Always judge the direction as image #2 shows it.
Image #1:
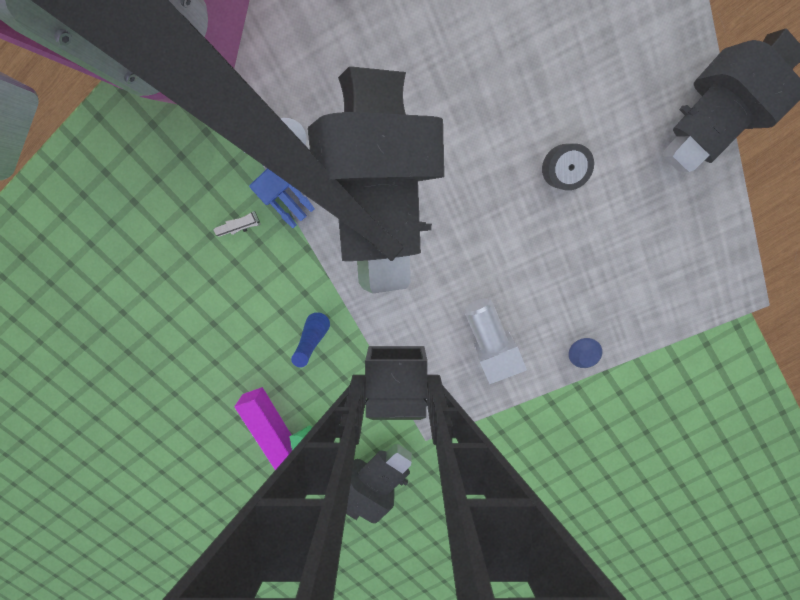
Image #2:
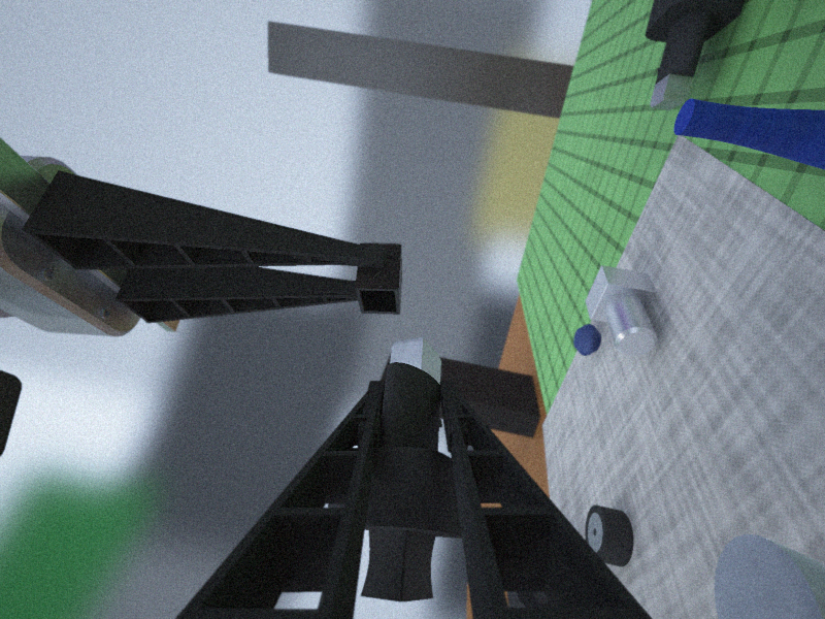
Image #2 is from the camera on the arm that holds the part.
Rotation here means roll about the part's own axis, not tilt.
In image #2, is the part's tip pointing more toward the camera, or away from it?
away

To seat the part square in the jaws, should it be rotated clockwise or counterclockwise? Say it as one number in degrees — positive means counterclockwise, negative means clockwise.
-25
